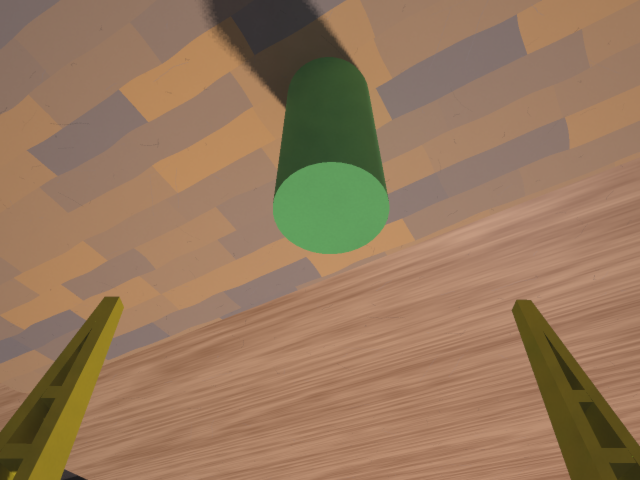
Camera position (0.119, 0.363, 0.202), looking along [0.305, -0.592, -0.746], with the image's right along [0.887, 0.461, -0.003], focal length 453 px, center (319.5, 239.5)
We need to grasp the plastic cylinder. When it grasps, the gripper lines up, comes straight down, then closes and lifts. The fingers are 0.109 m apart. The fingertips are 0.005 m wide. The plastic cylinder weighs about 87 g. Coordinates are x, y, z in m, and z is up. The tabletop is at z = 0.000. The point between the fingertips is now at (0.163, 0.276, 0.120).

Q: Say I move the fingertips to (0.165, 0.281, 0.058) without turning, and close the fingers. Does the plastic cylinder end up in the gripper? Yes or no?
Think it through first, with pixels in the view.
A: Open fingertips: (183, 169) and (473, 172)
Their height above the table: 0.058 m
Way in: clear.
The fingers overlap it by 0.028 m from their tips.
Width at the pads: 0.037 m
Once gripped, the pads press on it head-on.
Weight: about 87 g
Center of mass: (329, 144), 0.002 m horizontally from the middle of where it's gripped
The pads can hold that.
Answer: Yes

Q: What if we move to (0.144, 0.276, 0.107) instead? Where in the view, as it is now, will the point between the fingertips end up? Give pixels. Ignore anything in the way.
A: (259, 247)

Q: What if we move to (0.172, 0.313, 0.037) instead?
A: (384, 82)
